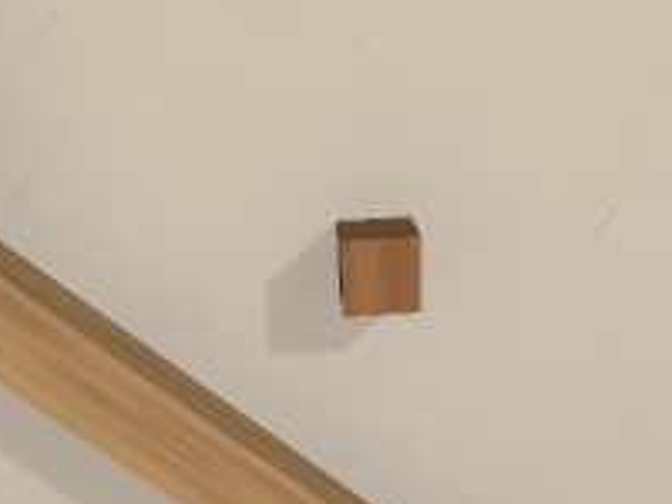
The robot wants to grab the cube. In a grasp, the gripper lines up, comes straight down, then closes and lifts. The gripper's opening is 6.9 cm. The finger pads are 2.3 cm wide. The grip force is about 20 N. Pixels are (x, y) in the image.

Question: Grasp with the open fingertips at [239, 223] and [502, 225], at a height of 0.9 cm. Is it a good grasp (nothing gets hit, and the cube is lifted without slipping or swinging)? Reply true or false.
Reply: true
